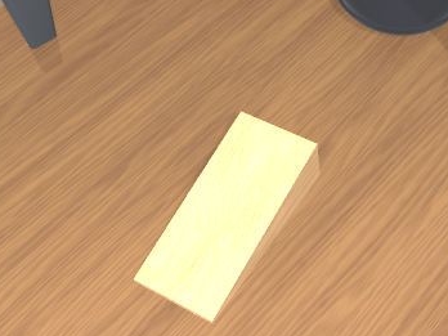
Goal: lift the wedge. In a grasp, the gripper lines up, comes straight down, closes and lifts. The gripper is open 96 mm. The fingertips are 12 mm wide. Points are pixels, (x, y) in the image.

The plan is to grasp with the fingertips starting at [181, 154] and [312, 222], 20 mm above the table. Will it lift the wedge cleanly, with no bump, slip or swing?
Yes
